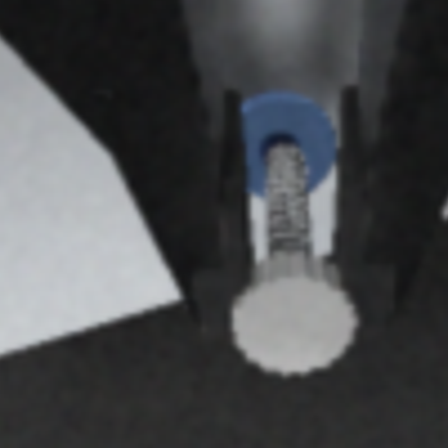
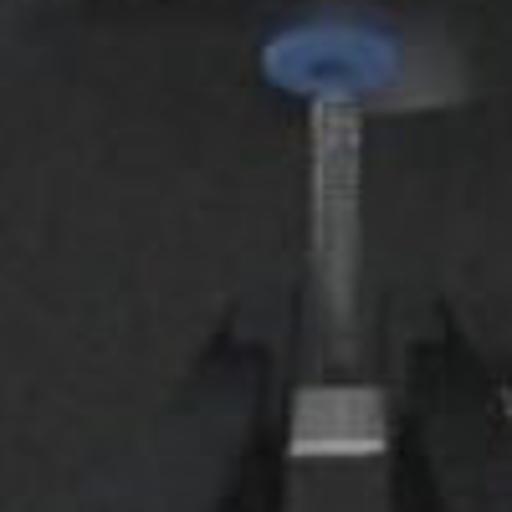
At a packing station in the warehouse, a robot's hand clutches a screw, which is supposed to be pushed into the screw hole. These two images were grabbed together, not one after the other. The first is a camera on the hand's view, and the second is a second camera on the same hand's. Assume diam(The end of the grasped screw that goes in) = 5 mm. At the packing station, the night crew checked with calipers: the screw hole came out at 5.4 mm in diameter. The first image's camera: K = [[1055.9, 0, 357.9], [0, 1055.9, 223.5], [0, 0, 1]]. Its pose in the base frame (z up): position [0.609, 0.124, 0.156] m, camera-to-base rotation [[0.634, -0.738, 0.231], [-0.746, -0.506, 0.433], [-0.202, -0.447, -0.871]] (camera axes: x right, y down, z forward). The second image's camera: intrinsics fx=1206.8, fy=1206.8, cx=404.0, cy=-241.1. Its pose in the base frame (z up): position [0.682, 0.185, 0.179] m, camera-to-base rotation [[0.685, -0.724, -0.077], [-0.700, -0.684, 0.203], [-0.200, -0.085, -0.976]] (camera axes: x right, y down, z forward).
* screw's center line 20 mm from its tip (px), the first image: (290, 251)
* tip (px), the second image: (336, 102)
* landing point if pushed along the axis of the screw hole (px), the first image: (284, 149)
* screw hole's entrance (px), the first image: (279, 150)
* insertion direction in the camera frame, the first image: [-0.08, -0.46, 0.88]

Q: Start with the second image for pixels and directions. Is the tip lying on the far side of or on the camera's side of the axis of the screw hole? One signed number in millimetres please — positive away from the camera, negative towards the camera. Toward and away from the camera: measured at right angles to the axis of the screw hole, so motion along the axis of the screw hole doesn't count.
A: -0.2

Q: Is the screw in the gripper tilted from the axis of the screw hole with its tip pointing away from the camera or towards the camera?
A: towards
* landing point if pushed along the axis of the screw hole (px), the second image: (337, 69)
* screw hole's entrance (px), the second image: (331, 70)
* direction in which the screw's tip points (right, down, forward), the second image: [-0.03, -0.82, 0.57]
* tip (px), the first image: (285, 161)
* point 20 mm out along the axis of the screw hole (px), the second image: (328, 254)
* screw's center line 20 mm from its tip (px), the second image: (335, 297)
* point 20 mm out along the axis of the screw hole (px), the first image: (282, 223)
